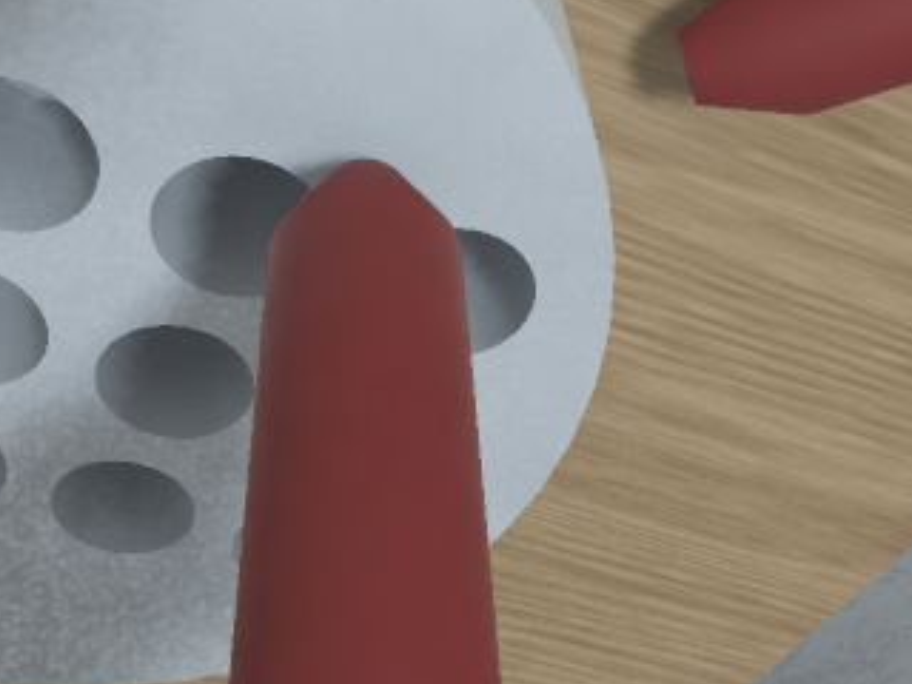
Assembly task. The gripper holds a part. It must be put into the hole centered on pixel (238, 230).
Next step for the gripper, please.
Move the part 19 mm left and 10 mm away from the camera. Then push it straight in.
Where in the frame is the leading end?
(364, 194)
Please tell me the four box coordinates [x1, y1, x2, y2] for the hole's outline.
[150, 155, 327, 297]
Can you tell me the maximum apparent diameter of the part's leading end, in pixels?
86
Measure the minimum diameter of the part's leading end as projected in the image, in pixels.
70
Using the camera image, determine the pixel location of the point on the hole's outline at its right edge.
(327, 236)
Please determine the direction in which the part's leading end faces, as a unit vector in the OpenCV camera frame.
[0.00, -0.68, 0.73]
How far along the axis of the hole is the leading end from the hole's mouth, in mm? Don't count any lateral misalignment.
2 mm
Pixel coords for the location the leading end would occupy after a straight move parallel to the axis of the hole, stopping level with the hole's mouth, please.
(364, 186)
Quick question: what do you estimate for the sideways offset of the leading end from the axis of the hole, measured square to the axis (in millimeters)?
21
